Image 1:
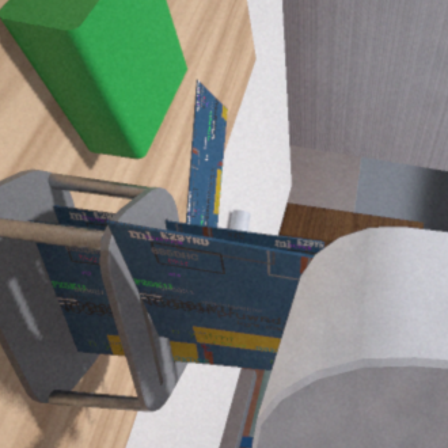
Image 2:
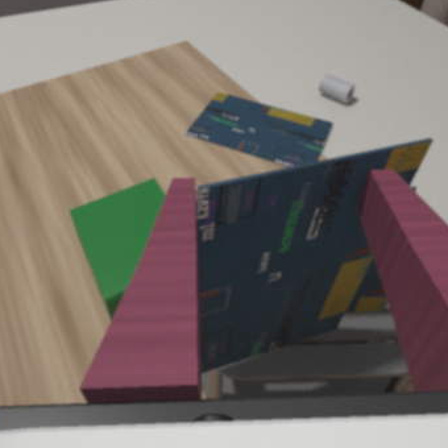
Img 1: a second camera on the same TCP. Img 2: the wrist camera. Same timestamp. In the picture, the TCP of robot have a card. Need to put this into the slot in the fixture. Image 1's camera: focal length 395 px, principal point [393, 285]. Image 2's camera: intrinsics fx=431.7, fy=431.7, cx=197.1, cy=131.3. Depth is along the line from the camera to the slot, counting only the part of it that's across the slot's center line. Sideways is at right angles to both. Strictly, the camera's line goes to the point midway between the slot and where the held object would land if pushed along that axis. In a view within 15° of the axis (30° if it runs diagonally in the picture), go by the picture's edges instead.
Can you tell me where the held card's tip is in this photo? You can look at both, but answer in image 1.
[137, 288]
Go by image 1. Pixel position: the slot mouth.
[148, 326]
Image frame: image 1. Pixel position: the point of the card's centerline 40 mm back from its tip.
[278, 309]
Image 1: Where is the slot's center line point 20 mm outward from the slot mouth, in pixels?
[213, 333]
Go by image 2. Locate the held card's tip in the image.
[264, 351]
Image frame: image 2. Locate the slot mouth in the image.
[315, 341]
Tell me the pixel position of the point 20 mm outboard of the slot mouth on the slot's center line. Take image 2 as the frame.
[326, 311]
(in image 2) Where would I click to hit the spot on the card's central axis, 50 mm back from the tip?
[292, 263]
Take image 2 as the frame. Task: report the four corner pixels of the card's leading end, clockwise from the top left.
[190, 374], [331, 328], [333, 330], [190, 377]
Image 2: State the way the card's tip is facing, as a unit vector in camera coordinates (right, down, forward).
[-0.04, 0.77, 0.63]
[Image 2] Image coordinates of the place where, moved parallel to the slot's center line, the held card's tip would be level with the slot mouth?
[264, 353]
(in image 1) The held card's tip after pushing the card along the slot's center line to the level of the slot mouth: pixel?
[131, 288]
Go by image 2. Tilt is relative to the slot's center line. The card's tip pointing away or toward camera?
toward
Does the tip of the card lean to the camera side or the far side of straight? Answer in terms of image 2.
It leans to the camera side, by 2°.
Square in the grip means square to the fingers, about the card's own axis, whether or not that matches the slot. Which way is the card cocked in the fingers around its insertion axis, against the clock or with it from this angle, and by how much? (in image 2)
Against the clock, 17°
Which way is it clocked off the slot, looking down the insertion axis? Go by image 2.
Counterclockwise
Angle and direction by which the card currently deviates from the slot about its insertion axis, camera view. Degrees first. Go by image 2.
17° counterclockwise
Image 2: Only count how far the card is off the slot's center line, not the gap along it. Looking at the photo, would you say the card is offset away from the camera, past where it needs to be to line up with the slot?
No
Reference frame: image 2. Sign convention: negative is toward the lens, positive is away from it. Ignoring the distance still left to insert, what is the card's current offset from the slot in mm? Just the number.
-10.9
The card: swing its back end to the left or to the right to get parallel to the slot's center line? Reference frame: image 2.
Left
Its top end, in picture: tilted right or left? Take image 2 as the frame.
right
